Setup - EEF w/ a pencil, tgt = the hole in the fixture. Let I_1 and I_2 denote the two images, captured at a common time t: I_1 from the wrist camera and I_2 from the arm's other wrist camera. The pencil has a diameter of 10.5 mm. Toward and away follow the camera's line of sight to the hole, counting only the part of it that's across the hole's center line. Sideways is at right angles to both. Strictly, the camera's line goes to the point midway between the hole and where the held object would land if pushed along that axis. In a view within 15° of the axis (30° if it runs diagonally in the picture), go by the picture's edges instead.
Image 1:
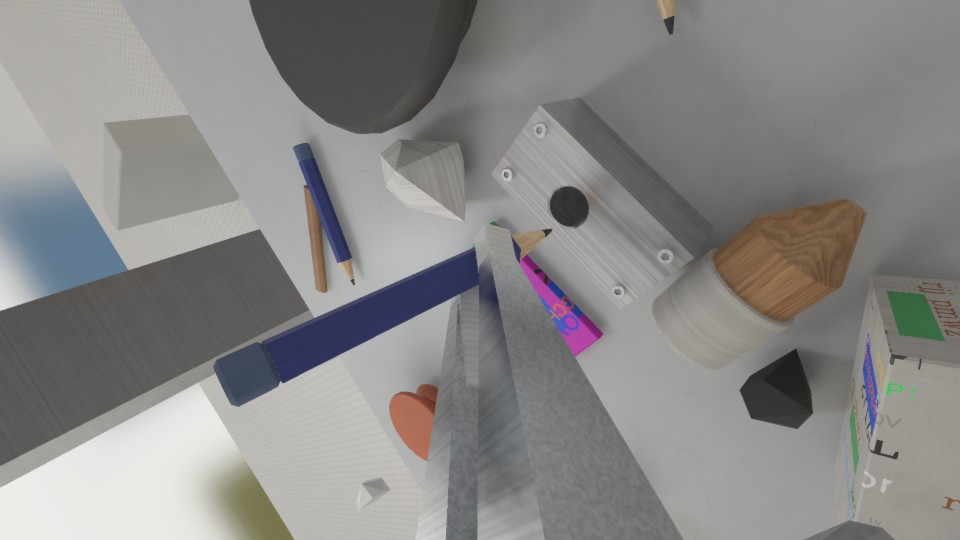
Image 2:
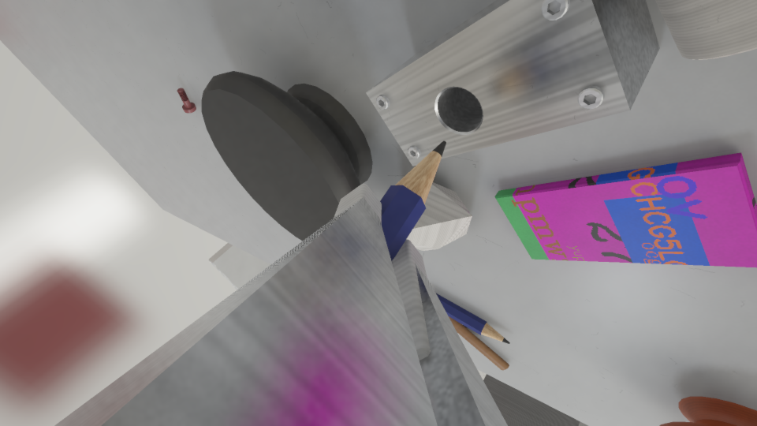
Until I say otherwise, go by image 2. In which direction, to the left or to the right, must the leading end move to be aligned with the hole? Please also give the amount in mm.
Left, 3.1 mm
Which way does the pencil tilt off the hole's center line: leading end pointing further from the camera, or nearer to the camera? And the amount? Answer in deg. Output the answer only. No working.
Nearer, 13°
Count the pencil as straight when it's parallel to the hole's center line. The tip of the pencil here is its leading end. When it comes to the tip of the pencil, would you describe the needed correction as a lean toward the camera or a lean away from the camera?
Away
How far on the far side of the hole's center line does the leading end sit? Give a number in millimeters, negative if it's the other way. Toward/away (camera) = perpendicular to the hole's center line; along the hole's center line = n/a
-1.9
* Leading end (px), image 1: (551, 230)
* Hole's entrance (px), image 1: (567, 207)
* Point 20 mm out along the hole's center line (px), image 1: (539, 224)
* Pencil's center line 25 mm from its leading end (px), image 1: (492, 257)
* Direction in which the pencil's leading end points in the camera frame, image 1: [0.77, -0.36, 0.52]
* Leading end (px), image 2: (444, 142)
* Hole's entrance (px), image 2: (457, 111)
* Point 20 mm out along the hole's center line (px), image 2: (420, 150)
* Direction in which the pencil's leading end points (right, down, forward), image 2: [0.55, -0.79, 0.26]
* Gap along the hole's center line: 14.0 mm
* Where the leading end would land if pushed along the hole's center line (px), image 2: (469, 115)
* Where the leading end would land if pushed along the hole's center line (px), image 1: (569, 217)
